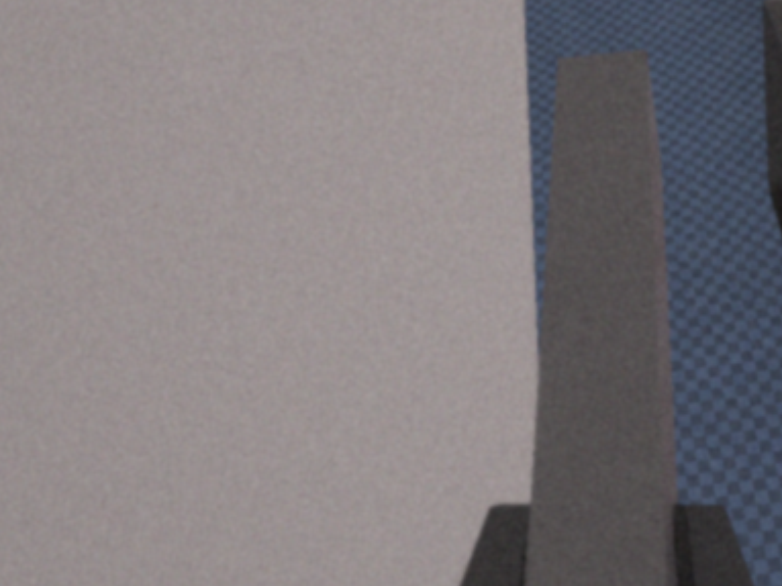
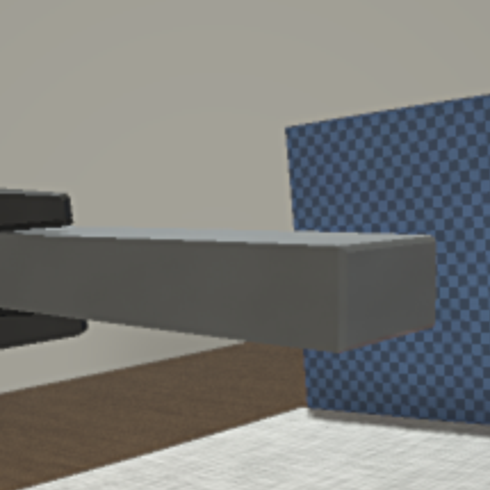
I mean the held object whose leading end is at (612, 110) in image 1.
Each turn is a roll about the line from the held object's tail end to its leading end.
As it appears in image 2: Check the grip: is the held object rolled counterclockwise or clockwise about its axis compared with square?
clockwise

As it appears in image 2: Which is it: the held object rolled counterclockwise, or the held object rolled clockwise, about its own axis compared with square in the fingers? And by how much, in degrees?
clockwise, 8 deg

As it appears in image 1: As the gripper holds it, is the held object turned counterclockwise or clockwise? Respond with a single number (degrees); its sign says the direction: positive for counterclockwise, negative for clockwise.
+8

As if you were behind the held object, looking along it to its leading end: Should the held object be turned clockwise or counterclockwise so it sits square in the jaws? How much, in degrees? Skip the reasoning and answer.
clockwise, 8 deg
